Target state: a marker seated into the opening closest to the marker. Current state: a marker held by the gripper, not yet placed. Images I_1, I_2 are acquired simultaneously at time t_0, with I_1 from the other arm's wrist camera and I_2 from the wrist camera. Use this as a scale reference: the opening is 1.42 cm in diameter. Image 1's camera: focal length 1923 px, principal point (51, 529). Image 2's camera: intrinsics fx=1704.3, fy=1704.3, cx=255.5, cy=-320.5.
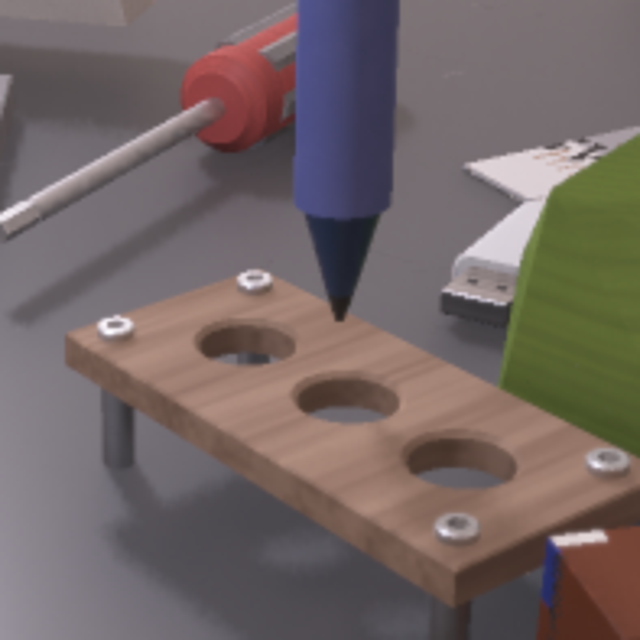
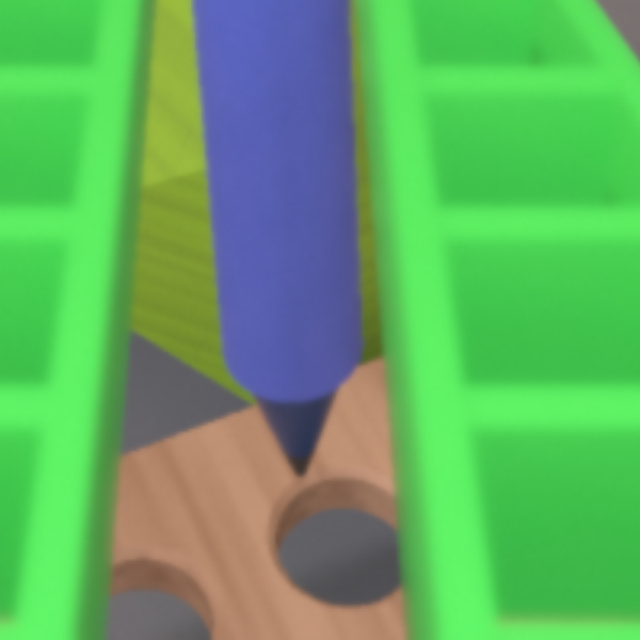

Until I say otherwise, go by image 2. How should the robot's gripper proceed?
Swing the marker's rear end 3 degrees to the right, pivoting on its lower end. Shift the marker 5 mm to the right. Then push it straight in.
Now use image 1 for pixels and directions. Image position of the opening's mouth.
(348, 396)
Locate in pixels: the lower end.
(339, 320)
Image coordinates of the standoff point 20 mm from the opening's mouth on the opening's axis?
(354, 262)
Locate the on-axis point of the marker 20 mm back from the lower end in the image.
(343, 180)
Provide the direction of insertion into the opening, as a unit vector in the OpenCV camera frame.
[0.04, 0.85, 0.52]
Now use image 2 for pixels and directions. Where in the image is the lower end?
(300, 471)
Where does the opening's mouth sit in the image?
(347, 534)
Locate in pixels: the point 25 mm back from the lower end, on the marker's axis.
(288, 279)
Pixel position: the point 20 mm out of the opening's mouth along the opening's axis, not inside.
(352, 391)
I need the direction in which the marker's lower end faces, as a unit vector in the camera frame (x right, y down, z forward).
[0.05, 0.89, 0.45]
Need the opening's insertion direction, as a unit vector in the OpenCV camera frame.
[0.00, 0.89, 0.45]
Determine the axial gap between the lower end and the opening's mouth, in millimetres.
9
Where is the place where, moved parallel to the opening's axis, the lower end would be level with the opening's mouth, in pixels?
(299, 536)
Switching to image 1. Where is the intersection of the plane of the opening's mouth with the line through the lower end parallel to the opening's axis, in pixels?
(337, 381)
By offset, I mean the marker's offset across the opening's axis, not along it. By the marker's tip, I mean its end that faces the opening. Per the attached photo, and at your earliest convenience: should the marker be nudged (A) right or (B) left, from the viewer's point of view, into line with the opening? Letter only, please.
A
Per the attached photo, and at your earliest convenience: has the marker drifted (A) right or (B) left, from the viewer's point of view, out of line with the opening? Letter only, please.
B
